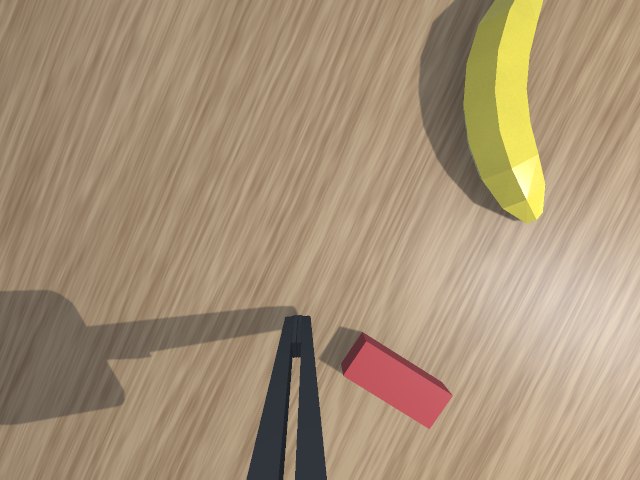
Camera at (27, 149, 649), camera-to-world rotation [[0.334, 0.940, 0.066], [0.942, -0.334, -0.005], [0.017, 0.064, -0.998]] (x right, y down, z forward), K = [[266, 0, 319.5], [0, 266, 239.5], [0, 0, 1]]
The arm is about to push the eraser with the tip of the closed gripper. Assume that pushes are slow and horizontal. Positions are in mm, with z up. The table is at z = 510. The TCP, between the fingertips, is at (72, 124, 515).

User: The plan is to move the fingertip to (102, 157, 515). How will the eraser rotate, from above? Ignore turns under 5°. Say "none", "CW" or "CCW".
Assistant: CW
